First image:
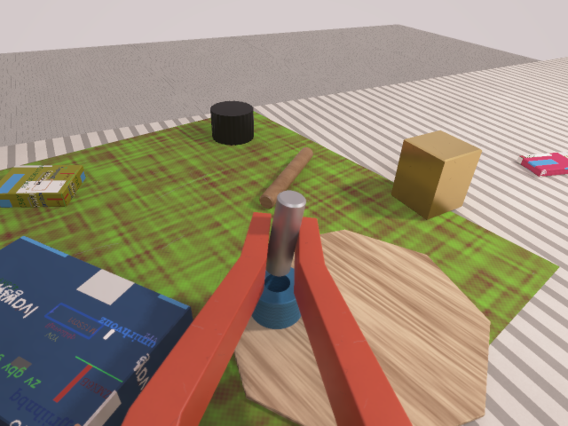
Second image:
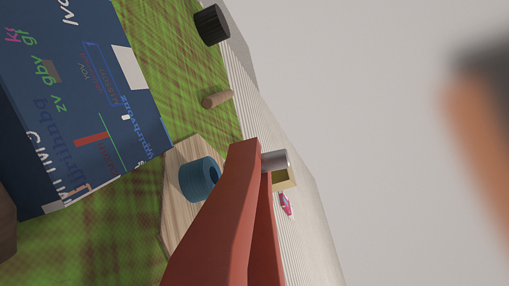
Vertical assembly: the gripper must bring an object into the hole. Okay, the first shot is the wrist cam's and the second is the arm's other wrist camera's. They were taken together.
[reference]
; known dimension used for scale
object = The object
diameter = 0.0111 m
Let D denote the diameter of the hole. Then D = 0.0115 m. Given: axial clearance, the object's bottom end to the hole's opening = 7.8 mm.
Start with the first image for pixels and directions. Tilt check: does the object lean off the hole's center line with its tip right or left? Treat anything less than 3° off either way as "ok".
Left
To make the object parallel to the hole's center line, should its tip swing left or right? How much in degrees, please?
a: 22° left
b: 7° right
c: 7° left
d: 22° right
b
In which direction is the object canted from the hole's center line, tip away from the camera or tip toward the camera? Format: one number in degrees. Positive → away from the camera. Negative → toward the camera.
0
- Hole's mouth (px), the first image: [277, 282]
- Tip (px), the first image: [277, 268]
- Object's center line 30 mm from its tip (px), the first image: [289, 212]
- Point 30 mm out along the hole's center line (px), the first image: [279, 228]
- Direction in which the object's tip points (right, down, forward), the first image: [-0.16, 0.80, 0.57]
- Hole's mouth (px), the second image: [214, 175]
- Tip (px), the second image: [226, 170]
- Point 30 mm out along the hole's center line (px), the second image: [261, 160]
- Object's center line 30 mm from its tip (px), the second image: [276, 160]
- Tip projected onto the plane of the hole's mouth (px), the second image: [214, 174]
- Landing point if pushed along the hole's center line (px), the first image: [276, 281]
